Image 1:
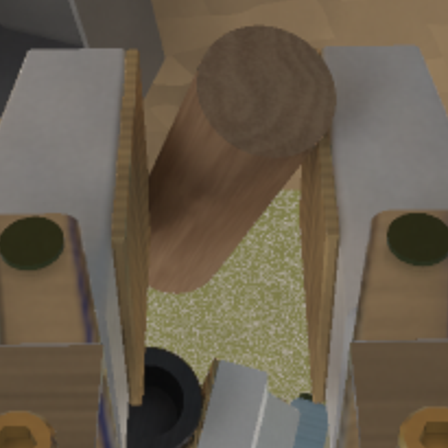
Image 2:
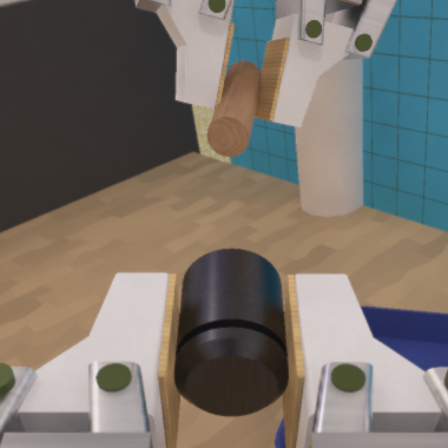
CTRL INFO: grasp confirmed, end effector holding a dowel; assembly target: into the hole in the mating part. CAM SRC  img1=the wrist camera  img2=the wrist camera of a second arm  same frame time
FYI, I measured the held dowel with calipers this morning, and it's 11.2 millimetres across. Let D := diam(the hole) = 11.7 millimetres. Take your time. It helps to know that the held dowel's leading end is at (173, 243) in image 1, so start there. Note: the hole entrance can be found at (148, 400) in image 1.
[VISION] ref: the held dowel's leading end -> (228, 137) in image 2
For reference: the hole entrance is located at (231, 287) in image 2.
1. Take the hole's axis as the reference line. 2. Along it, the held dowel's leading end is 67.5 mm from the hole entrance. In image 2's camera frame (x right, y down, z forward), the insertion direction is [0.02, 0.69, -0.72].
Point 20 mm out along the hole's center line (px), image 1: (153, 376)
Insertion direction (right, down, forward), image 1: [-0.10, 0.38, 0.92]
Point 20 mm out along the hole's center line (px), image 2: (232, 224)
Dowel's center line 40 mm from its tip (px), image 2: (243, 80)
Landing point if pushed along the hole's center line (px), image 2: (225, 307)
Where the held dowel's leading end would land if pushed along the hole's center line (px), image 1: (149, 369)
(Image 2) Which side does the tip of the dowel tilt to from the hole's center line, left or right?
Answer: Left
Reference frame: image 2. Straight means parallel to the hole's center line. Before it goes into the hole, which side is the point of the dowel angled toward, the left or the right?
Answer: It's angled toward the left.
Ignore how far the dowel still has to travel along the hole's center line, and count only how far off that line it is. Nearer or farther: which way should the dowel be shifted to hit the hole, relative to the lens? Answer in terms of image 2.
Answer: Nearer
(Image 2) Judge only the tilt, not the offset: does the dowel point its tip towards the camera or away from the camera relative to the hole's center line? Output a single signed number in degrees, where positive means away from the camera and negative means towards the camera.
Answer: -1
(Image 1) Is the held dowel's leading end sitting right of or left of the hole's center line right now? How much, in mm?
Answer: 0 mm
